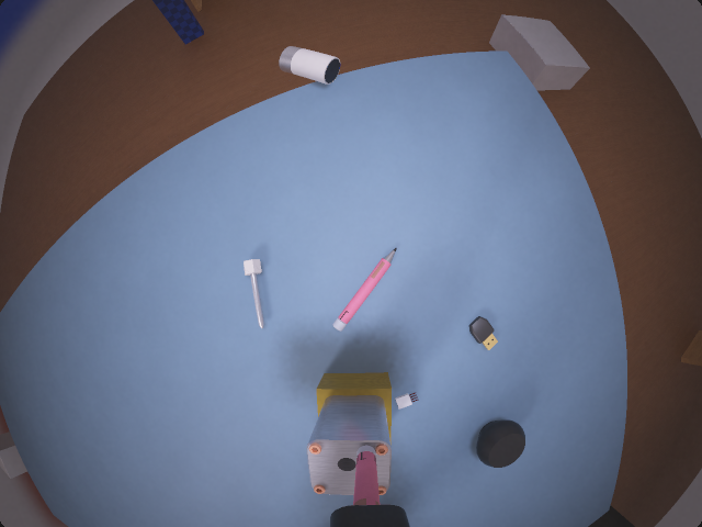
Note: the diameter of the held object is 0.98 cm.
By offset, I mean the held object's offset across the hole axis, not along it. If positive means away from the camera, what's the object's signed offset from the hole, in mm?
-10 mm
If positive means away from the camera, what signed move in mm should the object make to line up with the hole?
+10 mm
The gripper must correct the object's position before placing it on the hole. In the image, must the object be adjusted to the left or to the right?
To the left
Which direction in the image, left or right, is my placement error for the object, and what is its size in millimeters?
Right, 10 mm
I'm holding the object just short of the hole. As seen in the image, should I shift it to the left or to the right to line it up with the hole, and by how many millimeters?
To the left, 10 mm
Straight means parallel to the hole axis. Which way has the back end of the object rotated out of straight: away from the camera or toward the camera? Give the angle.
Toward the camera, 9°
